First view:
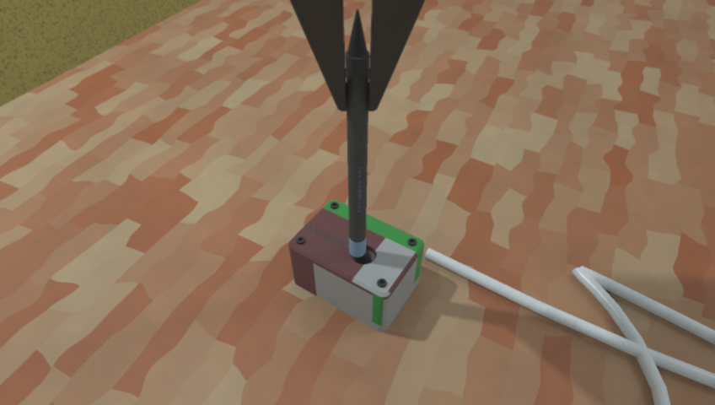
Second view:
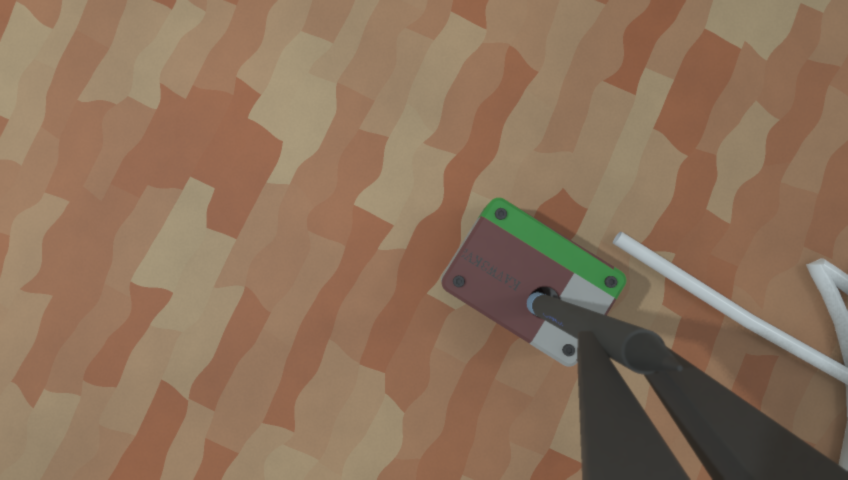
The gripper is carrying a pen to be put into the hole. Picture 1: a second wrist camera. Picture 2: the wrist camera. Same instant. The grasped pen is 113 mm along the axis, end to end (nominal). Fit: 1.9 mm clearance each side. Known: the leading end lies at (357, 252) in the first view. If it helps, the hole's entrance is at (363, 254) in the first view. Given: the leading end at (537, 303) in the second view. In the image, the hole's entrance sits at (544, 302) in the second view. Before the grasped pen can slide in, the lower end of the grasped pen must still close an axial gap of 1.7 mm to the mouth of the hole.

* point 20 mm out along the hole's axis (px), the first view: (364, 225)
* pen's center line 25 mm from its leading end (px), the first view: (357, 215)
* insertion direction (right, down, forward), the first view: [0.00, 0.71, 0.70]
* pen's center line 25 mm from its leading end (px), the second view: (552, 310)
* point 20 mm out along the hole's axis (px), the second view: (557, 307)
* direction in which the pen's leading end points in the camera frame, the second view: [0.02, 0.03, 1.00]
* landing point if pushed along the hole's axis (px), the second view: (536, 302)
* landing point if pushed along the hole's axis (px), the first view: (357, 254)
